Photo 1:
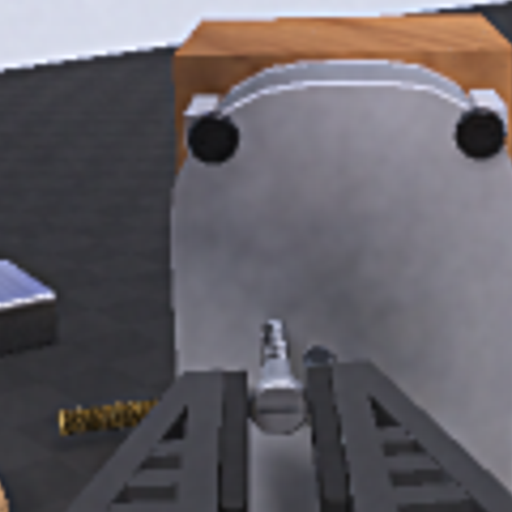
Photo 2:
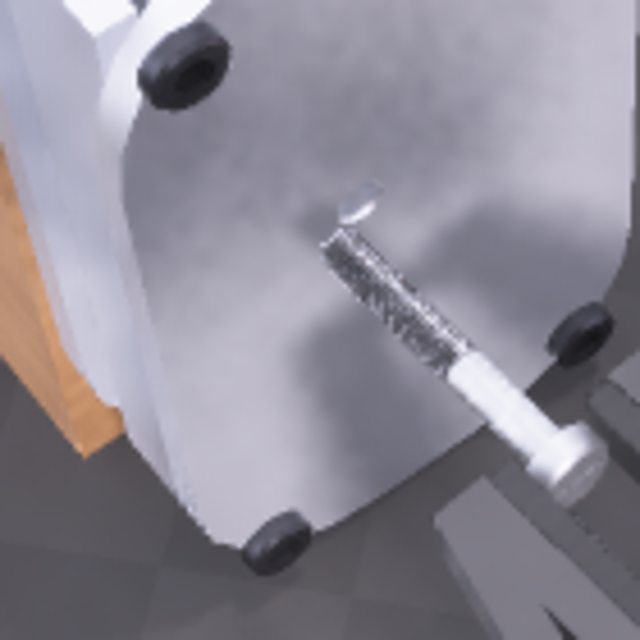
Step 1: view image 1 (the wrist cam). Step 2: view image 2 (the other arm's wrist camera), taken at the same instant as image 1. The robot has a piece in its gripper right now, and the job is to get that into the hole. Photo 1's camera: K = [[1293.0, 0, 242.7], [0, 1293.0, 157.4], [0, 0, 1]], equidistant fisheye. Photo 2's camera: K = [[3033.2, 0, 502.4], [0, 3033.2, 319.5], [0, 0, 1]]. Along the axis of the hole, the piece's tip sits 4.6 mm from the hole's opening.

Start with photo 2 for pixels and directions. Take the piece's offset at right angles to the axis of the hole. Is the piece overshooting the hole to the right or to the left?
left
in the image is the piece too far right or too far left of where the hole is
too far left
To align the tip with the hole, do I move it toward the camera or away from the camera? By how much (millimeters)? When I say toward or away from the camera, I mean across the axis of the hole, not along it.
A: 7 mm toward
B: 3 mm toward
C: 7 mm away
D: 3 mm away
C
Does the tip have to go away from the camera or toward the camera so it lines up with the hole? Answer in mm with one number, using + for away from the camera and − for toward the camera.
7
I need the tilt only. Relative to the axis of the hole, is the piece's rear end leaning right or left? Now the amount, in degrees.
right, 4 deg
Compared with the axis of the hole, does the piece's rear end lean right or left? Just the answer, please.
right
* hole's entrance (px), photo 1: [318, 360]
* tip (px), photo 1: [274, 331]
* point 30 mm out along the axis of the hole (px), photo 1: [315, 477]
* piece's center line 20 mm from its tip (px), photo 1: [278, 397]
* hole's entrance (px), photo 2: [360, 202]
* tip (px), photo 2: [336, 244]
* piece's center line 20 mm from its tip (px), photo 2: [541, 444]
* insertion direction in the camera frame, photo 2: [-0.61, -0.68, 0.40]
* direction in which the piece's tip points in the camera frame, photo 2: [-0.66, -0.63, 0.41]
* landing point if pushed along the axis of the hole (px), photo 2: [295, 197]
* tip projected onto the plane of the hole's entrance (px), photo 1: [276, 317]
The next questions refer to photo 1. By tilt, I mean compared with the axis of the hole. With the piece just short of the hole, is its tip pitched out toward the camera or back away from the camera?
Back away from the camera
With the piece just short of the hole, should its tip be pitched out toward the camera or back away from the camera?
Out toward the camera
